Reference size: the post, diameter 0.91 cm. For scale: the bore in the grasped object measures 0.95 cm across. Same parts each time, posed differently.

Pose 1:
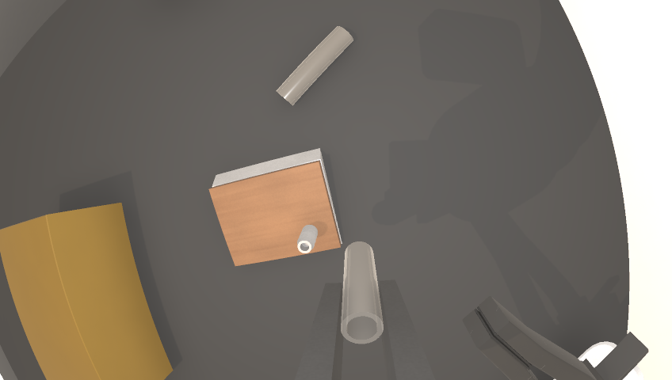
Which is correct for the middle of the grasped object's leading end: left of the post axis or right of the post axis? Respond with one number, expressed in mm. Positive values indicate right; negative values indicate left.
25.9
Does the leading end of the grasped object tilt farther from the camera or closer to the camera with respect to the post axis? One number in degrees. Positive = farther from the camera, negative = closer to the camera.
0

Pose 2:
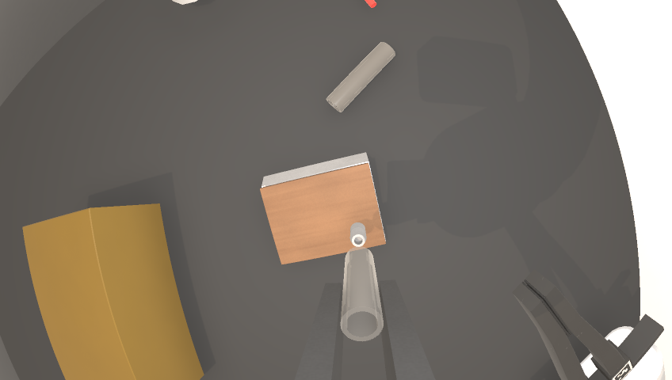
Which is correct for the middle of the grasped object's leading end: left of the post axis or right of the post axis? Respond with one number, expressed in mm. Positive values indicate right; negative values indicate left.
0.0
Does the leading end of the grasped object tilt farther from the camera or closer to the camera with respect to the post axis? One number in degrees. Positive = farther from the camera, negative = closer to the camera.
0

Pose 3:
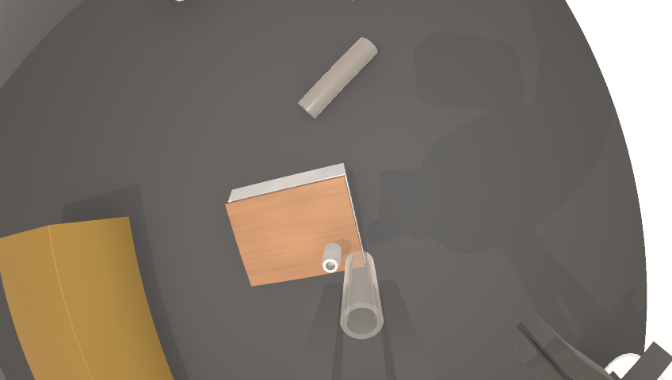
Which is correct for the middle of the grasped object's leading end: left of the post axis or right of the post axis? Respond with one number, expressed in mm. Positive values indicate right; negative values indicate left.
13.4
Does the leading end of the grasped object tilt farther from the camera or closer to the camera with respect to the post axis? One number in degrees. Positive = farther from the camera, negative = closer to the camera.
3
